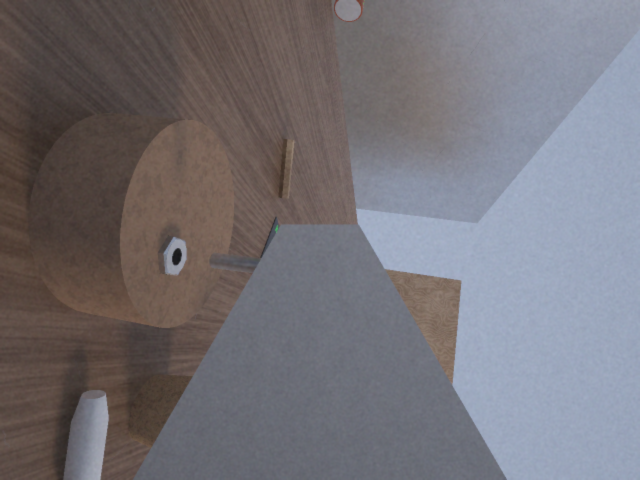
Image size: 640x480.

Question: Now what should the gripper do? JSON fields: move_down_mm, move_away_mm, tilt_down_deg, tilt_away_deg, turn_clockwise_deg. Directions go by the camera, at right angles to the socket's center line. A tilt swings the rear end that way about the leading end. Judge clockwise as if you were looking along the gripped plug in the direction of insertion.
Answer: {"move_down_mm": 0.6, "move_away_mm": -3.0, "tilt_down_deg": 2, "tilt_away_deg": 2, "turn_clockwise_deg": 0}
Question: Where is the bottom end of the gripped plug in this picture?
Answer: (211, 260)
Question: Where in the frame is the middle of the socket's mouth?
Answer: (176, 256)
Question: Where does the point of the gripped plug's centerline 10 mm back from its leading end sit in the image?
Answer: (248, 264)
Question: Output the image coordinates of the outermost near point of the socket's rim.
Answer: (172, 256)
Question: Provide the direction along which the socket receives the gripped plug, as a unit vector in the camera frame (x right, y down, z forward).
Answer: [-0.98, -0.14, 0.17]
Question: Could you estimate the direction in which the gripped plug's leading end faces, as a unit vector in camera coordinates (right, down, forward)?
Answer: [-0.97, -0.10, 0.20]
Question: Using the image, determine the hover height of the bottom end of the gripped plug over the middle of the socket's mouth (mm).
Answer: 8 mm
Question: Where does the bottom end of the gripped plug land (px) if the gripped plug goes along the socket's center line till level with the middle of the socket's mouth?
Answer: (183, 255)
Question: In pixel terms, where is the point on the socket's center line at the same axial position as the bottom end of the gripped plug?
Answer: (205, 261)
